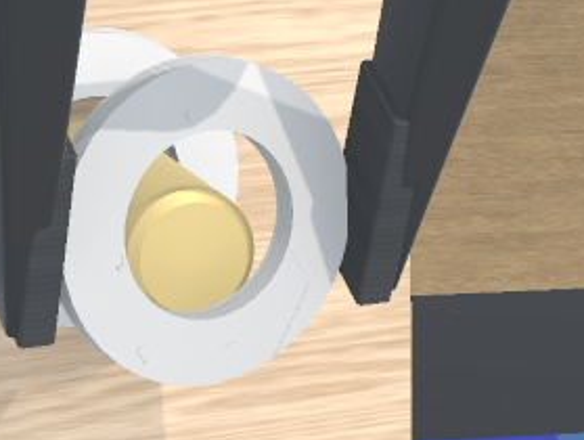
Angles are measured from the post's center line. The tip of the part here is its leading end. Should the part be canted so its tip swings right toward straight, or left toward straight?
Right

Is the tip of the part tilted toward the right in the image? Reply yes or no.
no

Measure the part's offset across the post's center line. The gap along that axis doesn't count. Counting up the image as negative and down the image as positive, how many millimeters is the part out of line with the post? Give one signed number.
-9.9 mm

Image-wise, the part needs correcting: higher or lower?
Lower

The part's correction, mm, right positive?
2.2 mm

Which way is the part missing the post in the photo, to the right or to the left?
It's missing it to the left.

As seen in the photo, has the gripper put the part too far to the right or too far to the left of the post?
It has put it too far to the left.
